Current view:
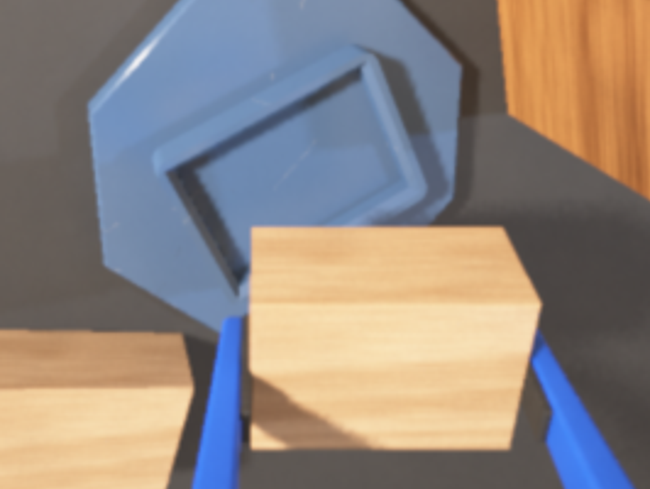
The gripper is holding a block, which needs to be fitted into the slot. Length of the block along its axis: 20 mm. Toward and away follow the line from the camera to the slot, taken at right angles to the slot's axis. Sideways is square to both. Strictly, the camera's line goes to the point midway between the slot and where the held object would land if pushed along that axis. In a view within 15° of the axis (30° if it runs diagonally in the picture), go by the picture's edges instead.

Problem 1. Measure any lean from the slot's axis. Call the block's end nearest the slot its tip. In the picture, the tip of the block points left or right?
right
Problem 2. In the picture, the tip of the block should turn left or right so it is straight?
left
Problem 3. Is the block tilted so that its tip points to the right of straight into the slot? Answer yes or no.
yes
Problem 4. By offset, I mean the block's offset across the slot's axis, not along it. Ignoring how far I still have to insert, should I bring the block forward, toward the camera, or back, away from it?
I should bring it forward.
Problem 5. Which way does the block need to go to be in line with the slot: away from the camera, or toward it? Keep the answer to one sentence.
It needs to go toward the camera.
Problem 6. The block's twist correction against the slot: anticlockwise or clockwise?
The twist correction is anticlockwise.
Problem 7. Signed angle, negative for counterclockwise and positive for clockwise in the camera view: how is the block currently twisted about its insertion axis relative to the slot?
23°
